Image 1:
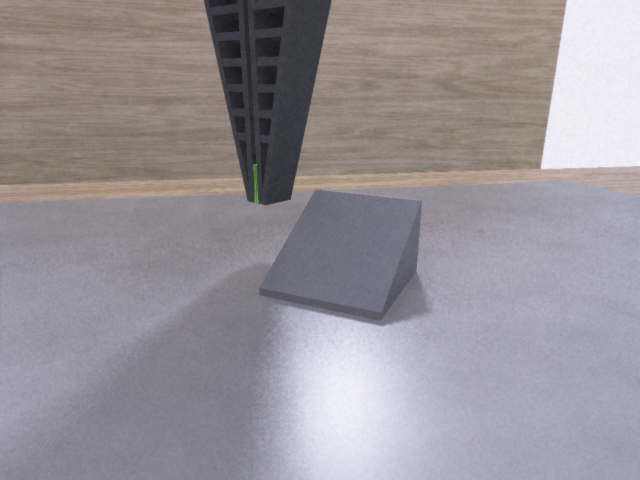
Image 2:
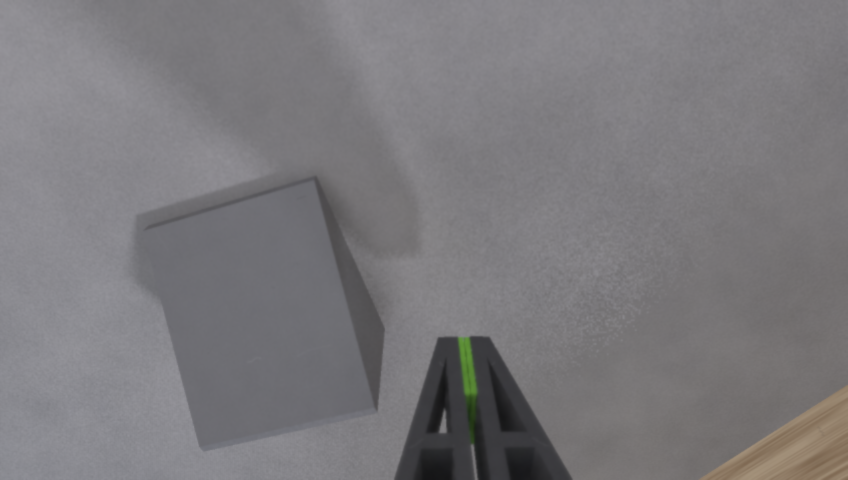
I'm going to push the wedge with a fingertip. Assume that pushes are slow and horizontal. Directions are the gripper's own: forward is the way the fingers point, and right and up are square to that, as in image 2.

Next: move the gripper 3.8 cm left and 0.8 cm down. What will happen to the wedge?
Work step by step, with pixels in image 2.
The push goes from (462, 361) to (309, 388).
In image 2, it goes mostly left.
The center of mass is at (276, 324). Projected to the push's height, it's at (262, 359).
The push's line passes below the center of mass.
Pushing left, below the center of mass, turns it clockwise.
Answer: It slides, and turns clockwise by about 30° (seen from above).
